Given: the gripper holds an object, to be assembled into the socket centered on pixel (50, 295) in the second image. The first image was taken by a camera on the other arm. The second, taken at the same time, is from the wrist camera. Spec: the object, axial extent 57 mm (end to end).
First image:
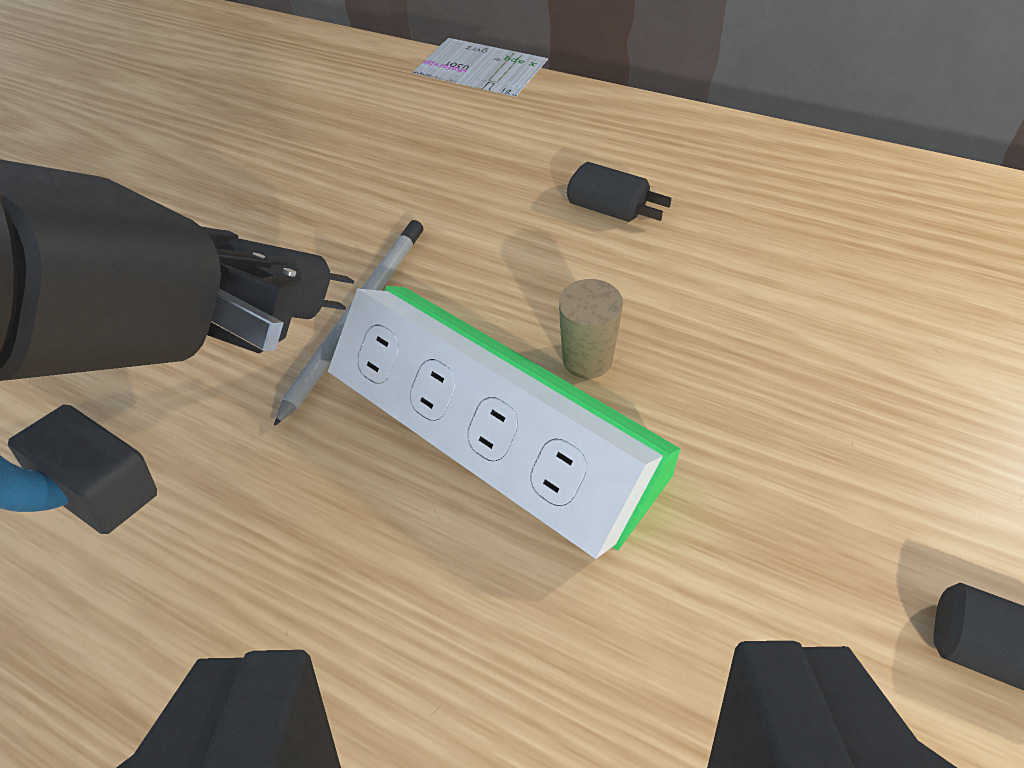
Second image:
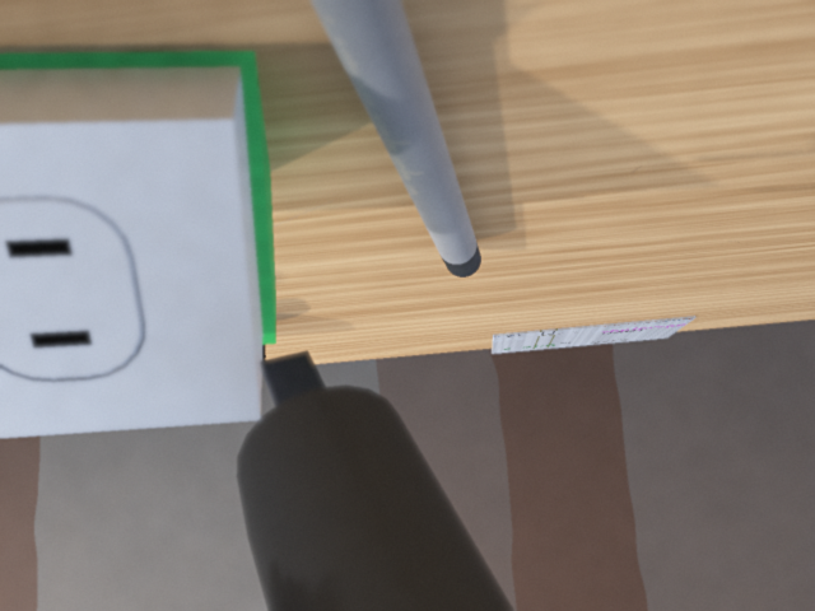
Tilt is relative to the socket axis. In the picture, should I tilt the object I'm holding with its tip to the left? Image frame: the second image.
No

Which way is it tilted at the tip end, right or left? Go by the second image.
left

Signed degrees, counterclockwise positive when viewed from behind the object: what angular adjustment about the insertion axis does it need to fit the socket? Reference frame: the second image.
-3

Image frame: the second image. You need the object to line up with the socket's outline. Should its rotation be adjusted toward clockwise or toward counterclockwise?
It should be adjusted toward clockwise.

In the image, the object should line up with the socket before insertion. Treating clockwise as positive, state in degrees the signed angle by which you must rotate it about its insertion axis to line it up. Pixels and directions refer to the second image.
+3°

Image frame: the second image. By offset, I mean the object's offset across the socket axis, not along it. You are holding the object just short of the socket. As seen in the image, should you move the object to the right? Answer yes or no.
No

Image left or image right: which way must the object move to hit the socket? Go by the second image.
Image left

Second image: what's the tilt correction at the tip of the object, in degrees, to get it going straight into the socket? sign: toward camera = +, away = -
+4°

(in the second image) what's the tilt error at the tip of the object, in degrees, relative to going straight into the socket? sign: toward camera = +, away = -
-4°

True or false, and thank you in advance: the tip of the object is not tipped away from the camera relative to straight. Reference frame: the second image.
False

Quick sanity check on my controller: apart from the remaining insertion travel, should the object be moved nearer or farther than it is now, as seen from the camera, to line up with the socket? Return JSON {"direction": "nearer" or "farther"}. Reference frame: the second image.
{"direction": "nearer"}

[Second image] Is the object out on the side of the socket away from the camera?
Yes

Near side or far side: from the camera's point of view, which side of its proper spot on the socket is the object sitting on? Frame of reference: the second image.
Far side
